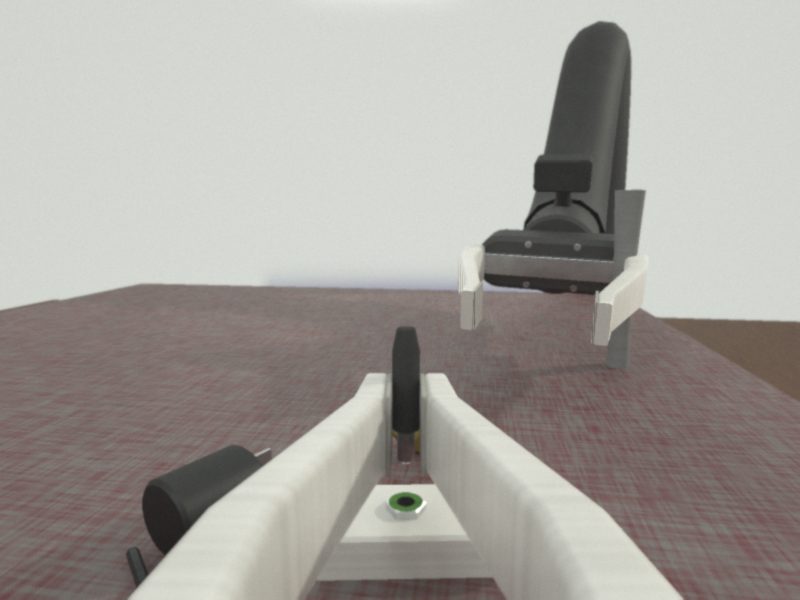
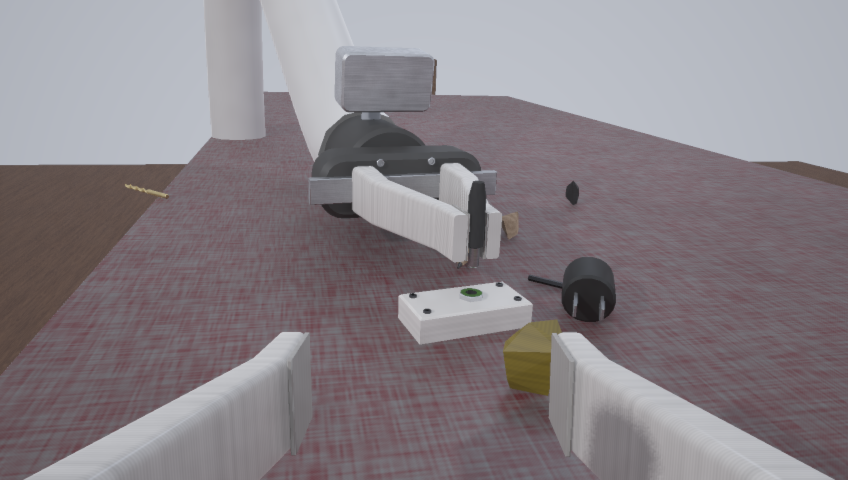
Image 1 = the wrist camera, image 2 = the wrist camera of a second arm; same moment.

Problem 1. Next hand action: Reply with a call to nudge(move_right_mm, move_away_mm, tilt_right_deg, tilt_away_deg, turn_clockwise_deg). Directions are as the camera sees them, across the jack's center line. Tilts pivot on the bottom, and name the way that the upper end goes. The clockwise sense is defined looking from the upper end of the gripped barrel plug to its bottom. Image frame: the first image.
nudge(0.0, -0.1, 0, 0, 0)
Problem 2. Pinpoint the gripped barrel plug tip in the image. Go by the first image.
(405, 460)
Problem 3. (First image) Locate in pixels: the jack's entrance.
(405, 501)
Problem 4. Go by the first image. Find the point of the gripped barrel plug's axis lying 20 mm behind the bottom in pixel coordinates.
(405, 399)
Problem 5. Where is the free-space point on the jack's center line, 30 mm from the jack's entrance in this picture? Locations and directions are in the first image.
(405, 411)
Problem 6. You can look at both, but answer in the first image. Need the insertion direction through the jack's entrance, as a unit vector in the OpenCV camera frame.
[0.00, 0.99, 0.17]
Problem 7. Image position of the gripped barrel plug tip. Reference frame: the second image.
(473, 266)
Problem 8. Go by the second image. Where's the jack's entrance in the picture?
(471, 292)
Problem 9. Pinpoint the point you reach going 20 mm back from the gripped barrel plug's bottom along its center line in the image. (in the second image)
(475, 227)
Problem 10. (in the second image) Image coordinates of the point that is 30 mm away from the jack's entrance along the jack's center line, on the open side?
(475, 234)
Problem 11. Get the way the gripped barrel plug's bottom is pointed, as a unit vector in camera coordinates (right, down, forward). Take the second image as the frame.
[-0.03, 0.95, 0.32]
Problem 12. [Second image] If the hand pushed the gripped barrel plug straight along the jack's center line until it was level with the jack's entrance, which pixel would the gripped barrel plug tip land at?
(471, 292)
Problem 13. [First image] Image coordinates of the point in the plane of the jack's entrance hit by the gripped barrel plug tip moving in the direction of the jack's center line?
(405, 501)
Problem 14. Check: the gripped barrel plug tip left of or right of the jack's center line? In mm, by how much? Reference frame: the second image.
0.0 mm
